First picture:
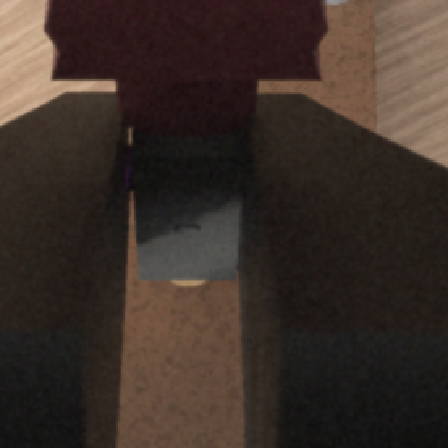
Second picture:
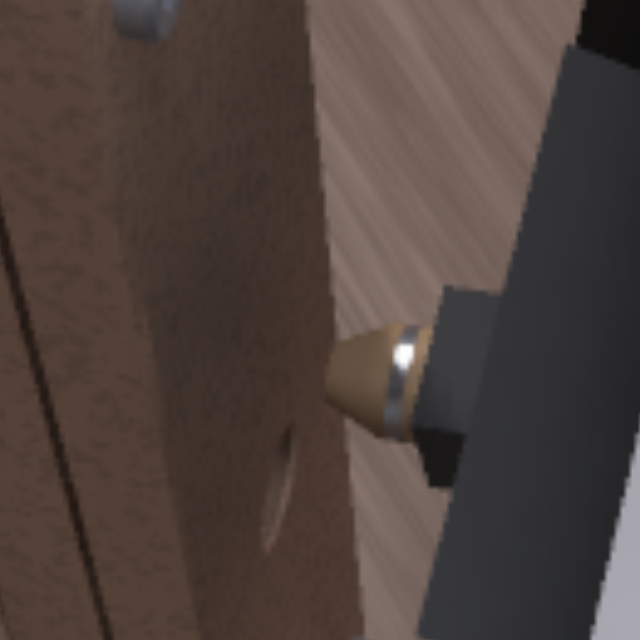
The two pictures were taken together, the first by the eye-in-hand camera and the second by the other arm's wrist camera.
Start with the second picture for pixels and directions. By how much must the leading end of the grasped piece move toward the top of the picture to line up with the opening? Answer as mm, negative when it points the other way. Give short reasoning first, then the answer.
Leading end at (333, 372), opening at (279, 487)
Gap along the axis ≈ 2.3 mm
Pushed straight in, it lands at (295, 365)
Its miss has a component of 122.6 px toward the top of the picture
Scale that way ≈ 16.96 px/mm
Offset = 122.6 / 16.96 = 7.2 mm
Answer: -7.2
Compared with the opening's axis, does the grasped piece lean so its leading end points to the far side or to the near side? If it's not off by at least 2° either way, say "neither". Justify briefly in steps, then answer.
If it were straight, the grasped piece would be seen about 80° from end-on
It's seen about 75° from end-on
Its tail end leans 80 - 75 = 5° to the near side, so its leading end points to the far side
Answer: far side
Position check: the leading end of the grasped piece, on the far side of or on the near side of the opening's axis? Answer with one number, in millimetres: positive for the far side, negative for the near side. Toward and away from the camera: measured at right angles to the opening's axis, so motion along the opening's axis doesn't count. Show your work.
The second picture: leading end at (333, 372), opening at (279, 487)
The first picture: leading end at (188, 273), opening at (243, 245)
Let g be the gap along the axis, d the offset away from the second picture's camera, and s the offset downward in the second picture
s ≈ -7.2 mm
In the second picture it looks 1.8 mm out along the axis: 0.98 g + 0.18 d = 1.8
In the first picture it looks -3.1 mm out along the axis: 0.57 g + 0.71 d + 0.4 s = -3.1
Solving: g = 2.2 mm, d = -2.1 mm
Answer: -2.1
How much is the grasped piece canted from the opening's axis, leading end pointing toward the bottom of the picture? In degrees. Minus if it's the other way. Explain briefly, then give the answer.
Leading end at (333, 372)
10 mm back along its center line: (498, 396)
If it were straight, that would be at (499, 406)
The difference has a component of 8.5 px toward the top of the picture
At about 17.23 px/mm, that's 8.5 / 17.23 = 0.5 mm
Its tail end leans asin(0.5 / 10) = 3° that way, so its leading end points toward the bottom of the picture
Answer: 3
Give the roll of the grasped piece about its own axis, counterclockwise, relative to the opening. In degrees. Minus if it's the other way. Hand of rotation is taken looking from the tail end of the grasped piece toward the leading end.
6
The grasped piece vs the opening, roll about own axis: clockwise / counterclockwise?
counterclockwise
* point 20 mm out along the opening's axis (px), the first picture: (251, 119)
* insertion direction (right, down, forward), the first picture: [-0.02, 0.74, 0.67]
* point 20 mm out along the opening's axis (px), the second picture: (607, 553)
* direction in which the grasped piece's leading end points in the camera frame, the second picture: [-0.98, -0.16, 0.13]
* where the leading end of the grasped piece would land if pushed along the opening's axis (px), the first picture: (187, 286)
